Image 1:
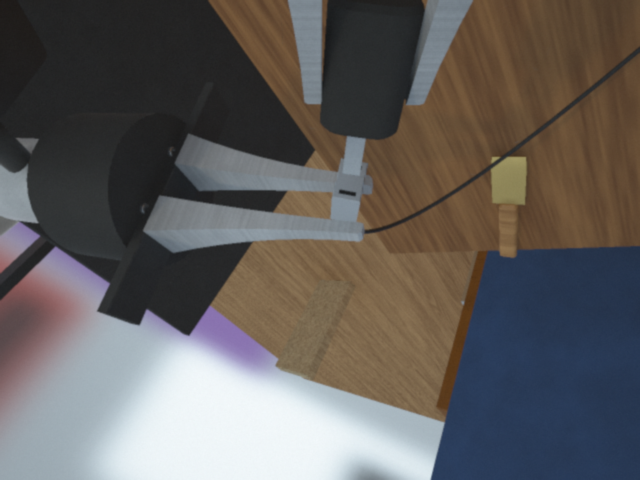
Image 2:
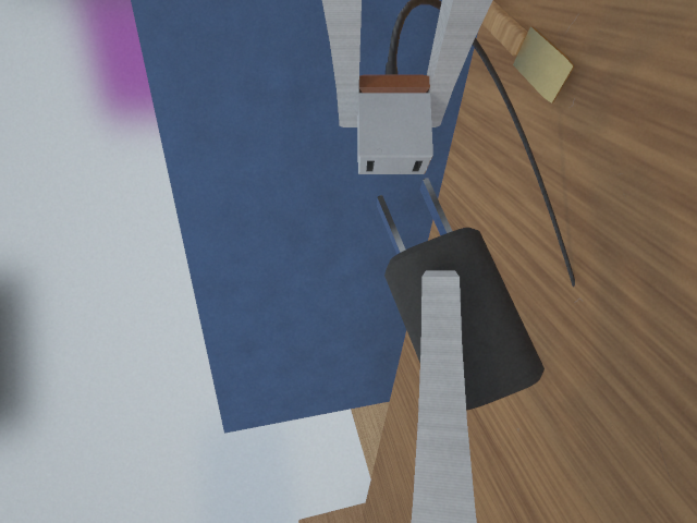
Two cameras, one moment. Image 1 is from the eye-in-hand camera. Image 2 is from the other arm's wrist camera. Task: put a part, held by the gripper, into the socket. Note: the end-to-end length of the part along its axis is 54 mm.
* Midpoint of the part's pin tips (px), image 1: (352, 164)
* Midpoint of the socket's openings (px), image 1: (350, 179)
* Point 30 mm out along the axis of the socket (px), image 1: (357, 126)
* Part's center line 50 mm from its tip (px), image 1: (374, 13)
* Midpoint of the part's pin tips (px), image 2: (401, 191)
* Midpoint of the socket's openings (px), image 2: (393, 166)
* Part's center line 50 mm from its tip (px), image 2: (480, 373)
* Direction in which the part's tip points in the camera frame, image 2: [-0.36, -0.91, 0.20]
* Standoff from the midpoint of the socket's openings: 7.1 mm
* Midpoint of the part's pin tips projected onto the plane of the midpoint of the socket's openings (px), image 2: (400, 166)
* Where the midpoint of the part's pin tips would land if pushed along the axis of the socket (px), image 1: (351, 175)
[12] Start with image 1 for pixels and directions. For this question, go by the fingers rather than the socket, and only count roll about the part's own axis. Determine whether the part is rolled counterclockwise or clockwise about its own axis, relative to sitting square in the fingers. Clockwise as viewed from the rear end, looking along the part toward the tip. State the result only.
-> Clockwise
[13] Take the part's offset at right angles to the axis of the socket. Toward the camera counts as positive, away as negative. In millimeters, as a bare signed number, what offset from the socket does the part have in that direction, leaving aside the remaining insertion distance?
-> -1.8
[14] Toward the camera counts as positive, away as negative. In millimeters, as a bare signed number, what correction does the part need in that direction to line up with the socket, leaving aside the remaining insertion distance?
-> 1.8
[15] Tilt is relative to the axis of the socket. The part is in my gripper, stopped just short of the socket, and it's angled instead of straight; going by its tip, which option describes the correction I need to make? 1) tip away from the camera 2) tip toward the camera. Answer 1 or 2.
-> 1
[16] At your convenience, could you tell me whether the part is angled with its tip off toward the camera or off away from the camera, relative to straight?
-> Toward
